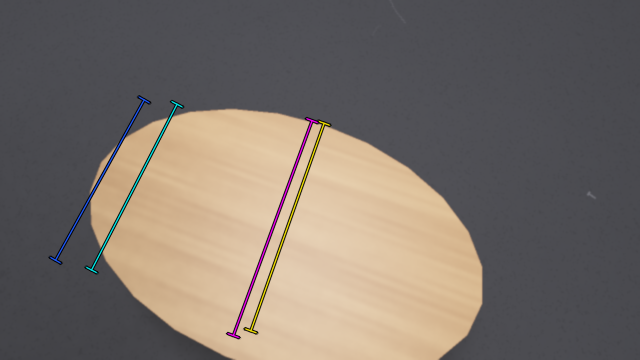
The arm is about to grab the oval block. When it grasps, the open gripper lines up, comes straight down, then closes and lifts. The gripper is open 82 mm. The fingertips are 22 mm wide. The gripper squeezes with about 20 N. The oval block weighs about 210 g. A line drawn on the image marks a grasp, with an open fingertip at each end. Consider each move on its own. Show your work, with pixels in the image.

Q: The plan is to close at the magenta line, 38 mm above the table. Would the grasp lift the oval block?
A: Open fingertips: [233, 335] and [312, 120]
Way in: clear.
Between the pads: nothing. They close 2 mm short of it.
Answer: No

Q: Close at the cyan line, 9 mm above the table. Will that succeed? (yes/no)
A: Open fingertips: [91, 270] and [177, 104]
Way in: clear.
The fingers overlap it by 26 mm from their tips.
They meet a corner or a slope.
That's too steep for friction to hold.
Answer: no
